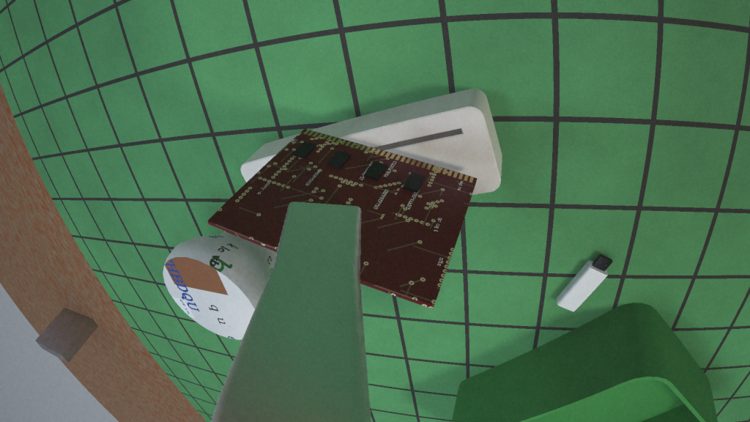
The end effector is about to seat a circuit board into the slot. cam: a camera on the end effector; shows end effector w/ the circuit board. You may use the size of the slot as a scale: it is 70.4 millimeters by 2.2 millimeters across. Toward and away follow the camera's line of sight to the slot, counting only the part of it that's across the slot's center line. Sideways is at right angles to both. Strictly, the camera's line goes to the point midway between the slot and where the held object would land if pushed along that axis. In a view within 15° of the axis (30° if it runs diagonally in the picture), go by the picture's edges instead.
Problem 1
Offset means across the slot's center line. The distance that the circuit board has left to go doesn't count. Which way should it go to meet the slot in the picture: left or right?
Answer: Left
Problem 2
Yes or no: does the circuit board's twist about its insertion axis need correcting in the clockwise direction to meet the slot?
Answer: No
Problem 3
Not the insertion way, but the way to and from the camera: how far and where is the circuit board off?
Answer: 4.6 mm too close to the camera
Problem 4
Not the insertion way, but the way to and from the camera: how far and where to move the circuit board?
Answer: 4.6 mm farther from the camera
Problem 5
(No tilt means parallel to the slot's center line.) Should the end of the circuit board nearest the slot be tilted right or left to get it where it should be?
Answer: left
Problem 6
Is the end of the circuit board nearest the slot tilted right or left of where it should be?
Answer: right
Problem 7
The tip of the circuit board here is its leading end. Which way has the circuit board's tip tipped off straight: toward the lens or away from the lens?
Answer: Toward the lens, by 4°.
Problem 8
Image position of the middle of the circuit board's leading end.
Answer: (386, 152)
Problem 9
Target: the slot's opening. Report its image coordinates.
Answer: (374, 150)
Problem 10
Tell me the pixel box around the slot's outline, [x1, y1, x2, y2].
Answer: [301, 129, 460, 169]
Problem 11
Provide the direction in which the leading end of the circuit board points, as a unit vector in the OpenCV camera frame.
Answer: [0.36, -0.58, 0.73]
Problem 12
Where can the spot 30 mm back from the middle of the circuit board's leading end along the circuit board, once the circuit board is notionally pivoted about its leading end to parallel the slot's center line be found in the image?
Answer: (362, 195)
